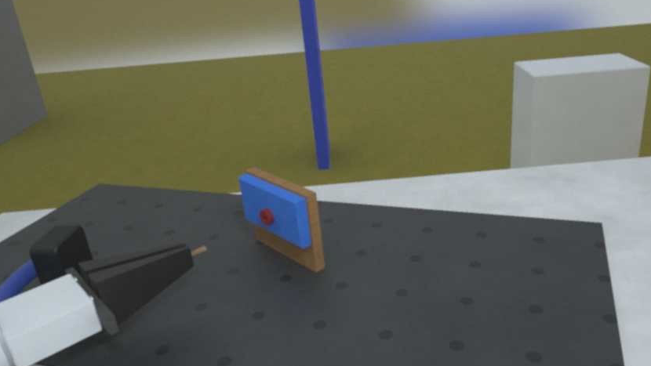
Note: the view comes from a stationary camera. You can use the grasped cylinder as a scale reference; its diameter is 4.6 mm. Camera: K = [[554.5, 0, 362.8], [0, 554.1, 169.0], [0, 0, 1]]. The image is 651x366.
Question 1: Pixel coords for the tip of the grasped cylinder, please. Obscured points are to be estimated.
(205, 248)

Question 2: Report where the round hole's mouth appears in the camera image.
(264, 218)

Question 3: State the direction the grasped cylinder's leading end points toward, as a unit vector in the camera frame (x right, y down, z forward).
[0.73, -0.32, 0.60]

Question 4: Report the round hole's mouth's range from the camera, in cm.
50.4 cm

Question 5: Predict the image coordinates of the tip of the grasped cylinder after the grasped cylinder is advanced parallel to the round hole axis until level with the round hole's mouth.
(265, 220)
